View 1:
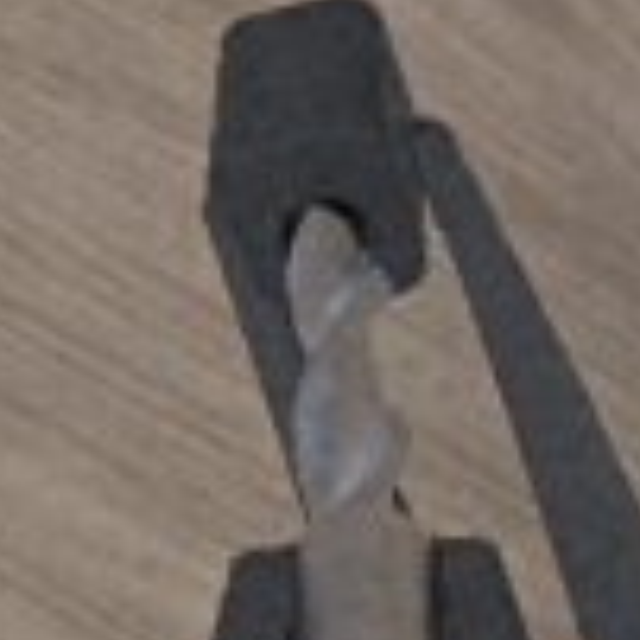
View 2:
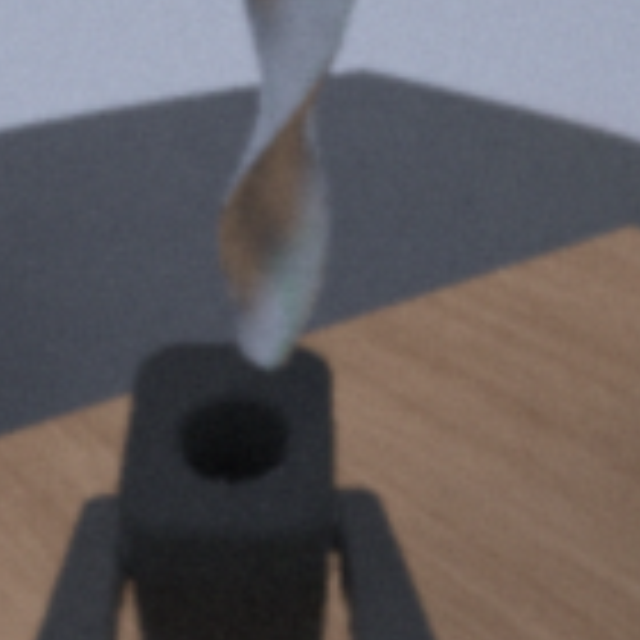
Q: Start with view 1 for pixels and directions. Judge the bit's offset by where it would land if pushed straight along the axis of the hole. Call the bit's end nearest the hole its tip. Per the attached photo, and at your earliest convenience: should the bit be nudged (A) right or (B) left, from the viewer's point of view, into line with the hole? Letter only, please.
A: B
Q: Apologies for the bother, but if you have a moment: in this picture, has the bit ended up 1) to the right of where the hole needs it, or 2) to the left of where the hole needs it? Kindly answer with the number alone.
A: 1
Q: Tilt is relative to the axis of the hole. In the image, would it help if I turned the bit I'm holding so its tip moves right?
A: Yes
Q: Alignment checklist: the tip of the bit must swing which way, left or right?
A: right
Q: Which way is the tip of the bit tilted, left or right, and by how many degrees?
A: Left, 3 degrees
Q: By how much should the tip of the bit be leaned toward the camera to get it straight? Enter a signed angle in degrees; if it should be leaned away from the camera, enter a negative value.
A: 15°
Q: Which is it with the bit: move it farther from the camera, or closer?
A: Move it farther from the camera, 7 mm.
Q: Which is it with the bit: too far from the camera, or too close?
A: Too close to the camera, 7 mm.
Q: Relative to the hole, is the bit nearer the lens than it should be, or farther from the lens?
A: Nearer
